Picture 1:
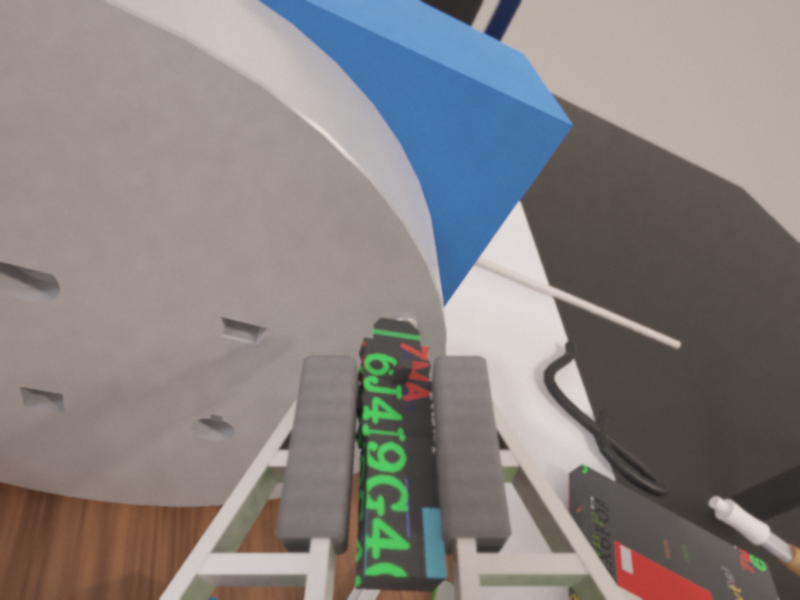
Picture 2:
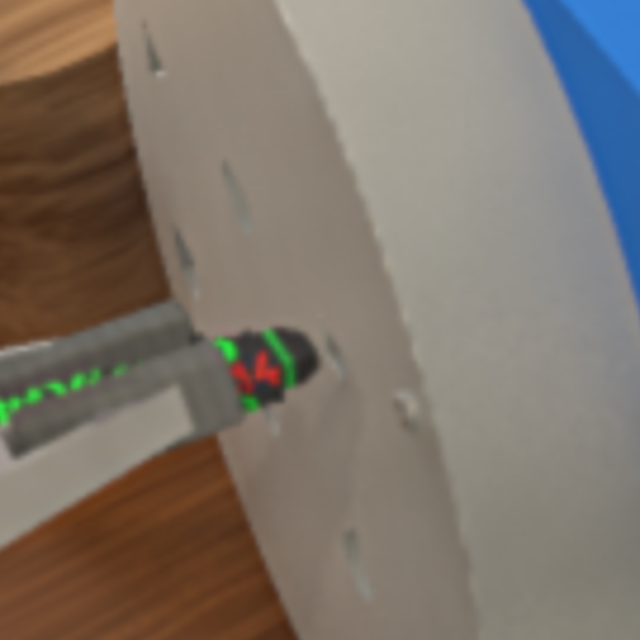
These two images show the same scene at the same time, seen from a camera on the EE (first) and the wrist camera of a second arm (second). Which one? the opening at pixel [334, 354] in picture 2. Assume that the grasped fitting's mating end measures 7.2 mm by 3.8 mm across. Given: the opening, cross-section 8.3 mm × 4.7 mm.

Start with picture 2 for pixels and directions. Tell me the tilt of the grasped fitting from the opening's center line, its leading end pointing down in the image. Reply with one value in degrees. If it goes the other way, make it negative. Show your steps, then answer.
Leading end at [312, 351]
10 mm back along its center line: [224, 377]
If it were straight, that would be at [224, 377]
The difference has a component of 0.0 px up in the image
At about 9.45 px/mm, that's 0.0 / 9.45 = 0.0 mm
Its rear end leans asin(0.0 / 10) = 0° that way
Answer: 0

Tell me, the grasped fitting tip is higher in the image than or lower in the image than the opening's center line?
higher

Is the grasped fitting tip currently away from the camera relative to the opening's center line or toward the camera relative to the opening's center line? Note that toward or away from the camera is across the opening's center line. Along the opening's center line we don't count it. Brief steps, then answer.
Picture 2: leading end at [312, 351], opening at [334, 354]
Picture 1: leading end at [393, 324], opening at [241, 331]
Let g be the gap along the axis, d the offset away from picture 2's camera, and s the offset downward in picture 2
s ≈ -1.1 mm
In picture 2 it looks 2.0 mm out along the axis: 0.98 g + 0.22 d = 2.0
In picture 1 it looks 21.6 mm across the axis (right is positive): -0.75 d + 0.67 s = 21.6
Solving: g = 8.7 mm, d = -29.8 mm
Answer: toward

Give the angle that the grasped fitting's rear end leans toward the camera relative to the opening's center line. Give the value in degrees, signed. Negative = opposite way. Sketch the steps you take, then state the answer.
If it were straight, the grasped fitting would be seen about 78° from end-on
It's seen about 78° from end-on
Its rear end leans 78 - 78 = 0°
Answer: 0

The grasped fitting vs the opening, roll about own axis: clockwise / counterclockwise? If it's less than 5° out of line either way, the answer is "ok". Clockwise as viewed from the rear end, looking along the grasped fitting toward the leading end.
counterclockwise
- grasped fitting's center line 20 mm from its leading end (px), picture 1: [396, 440]
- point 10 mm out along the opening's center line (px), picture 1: [229, 375]
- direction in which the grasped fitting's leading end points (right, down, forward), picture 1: [-0.03, -0.70, 0.71]
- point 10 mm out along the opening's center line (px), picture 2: [255, 378]
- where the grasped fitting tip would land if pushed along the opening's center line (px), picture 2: [389, 327]
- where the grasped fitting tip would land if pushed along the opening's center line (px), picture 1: [392, 286]
